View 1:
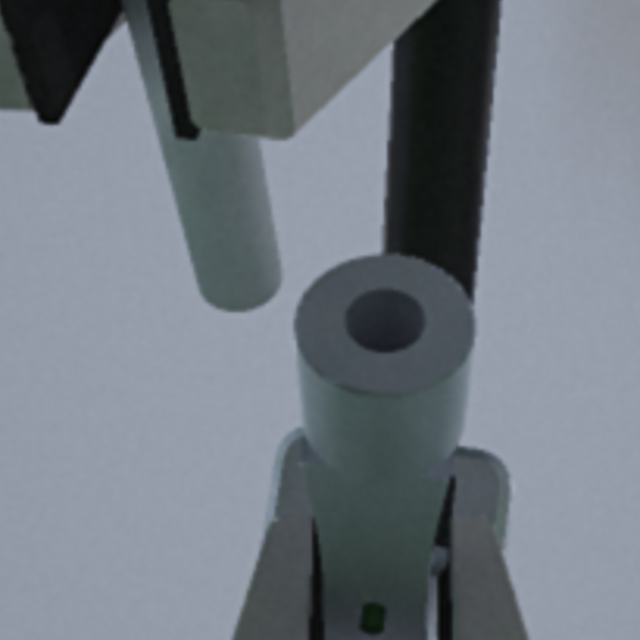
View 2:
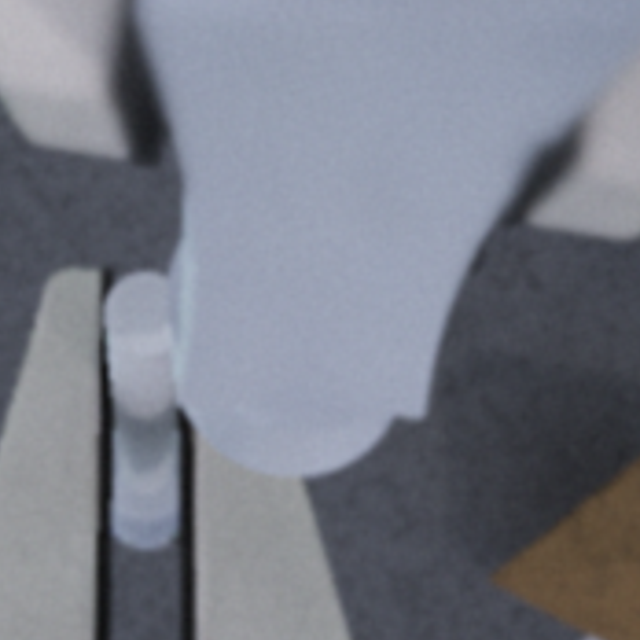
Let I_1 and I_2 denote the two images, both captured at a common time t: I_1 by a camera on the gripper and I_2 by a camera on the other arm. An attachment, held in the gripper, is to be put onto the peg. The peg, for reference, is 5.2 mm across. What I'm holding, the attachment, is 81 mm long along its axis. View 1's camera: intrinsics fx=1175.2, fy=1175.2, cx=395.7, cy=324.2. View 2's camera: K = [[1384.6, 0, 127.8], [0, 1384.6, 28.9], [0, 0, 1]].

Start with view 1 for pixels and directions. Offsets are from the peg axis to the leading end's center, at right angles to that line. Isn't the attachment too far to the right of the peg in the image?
Yes
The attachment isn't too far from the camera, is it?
Yes, it is.
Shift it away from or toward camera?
Toward
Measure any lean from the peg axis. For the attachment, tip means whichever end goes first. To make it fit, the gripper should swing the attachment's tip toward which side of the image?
Left
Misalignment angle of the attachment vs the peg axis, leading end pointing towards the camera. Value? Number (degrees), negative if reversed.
-1
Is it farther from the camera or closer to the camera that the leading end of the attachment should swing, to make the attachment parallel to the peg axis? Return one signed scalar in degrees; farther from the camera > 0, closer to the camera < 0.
-1
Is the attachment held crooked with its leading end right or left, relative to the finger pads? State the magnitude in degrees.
0 degrees
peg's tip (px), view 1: (240, 278)
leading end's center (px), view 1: (385, 320)
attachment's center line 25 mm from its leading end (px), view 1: (382, 499)
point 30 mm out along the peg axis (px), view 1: (290, 507)
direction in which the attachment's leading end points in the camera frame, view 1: [0.02, -0.62, -0.79]
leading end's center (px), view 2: (287, 358)
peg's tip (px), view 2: (146, 313)
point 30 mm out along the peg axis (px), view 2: (146, 136)
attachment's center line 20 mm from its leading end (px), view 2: (310, 236)
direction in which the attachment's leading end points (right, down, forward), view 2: [0.05, 0.47, 0.88]
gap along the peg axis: 9.1 mm
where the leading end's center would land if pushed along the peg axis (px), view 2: (274, 392)
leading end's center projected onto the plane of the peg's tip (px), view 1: (379, 234)
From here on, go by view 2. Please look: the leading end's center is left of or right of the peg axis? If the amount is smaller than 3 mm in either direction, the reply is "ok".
right
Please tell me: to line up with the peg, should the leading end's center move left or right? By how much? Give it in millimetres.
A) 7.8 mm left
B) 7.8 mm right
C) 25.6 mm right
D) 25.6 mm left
A
